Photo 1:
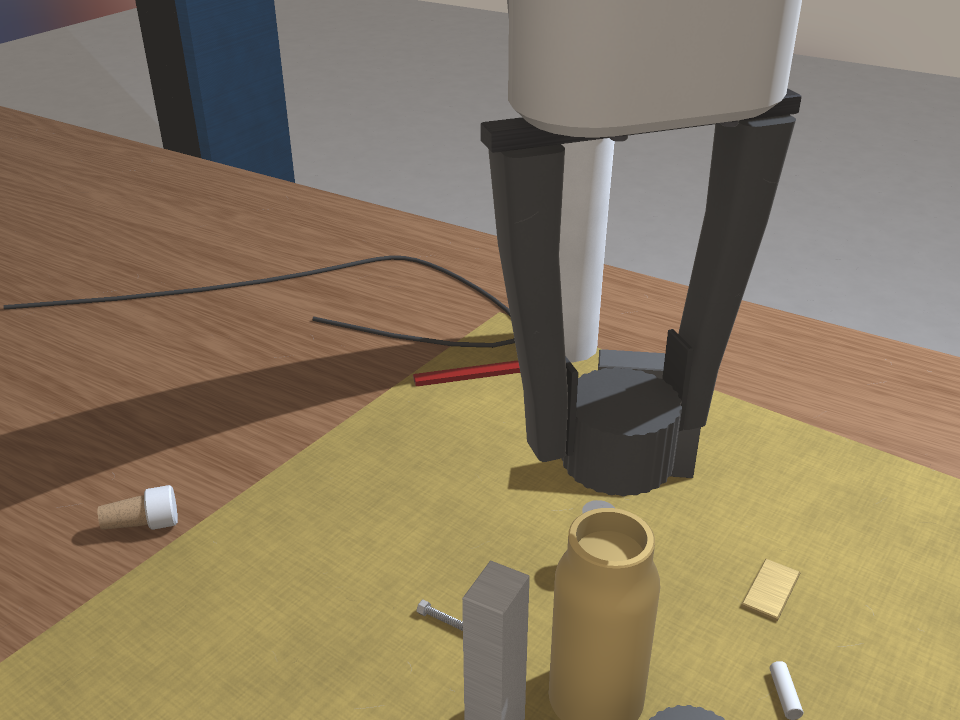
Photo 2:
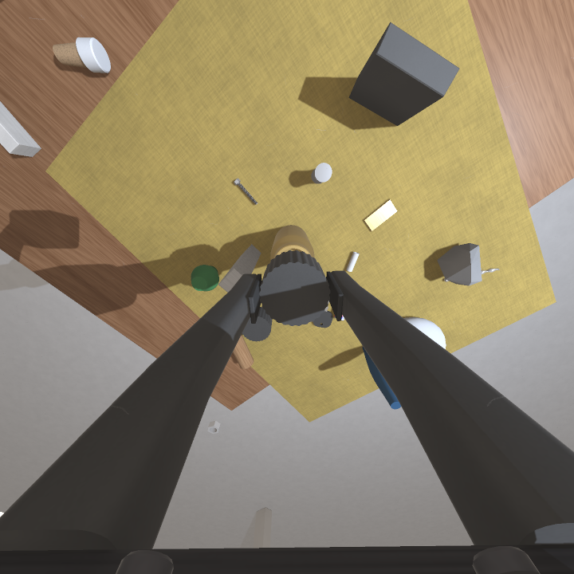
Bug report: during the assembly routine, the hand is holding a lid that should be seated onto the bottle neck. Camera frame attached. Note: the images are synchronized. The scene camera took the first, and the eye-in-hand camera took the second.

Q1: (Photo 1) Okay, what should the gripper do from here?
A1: Shift the lid 0.7 mm right. Then push it straight on.
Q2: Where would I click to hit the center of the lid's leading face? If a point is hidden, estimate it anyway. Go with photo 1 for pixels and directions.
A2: [617, 458]
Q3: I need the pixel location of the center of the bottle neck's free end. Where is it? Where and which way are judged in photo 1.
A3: [611, 535]
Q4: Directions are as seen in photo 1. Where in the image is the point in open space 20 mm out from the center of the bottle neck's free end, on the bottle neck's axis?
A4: [615, 495]
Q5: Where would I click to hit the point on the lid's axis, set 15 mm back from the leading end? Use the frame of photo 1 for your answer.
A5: [620, 425]
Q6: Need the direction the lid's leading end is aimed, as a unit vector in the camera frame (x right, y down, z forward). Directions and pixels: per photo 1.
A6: [0.00, 0.84, 0.55]
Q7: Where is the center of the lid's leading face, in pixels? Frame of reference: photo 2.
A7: [293, 279]
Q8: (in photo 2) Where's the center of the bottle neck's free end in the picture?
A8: [293, 264]
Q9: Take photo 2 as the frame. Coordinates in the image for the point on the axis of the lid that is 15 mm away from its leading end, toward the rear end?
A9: [294, 288]
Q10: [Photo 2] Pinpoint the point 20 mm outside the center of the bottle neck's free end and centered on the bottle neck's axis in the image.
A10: [293, 272]
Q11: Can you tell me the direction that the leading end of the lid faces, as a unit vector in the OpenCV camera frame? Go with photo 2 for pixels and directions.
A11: [0.00, -0.40, 0.92]
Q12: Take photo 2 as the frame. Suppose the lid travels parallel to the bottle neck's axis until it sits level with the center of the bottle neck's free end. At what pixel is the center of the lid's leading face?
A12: [292, 263]
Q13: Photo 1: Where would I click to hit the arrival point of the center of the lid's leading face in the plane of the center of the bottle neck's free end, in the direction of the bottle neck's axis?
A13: [609, 534]
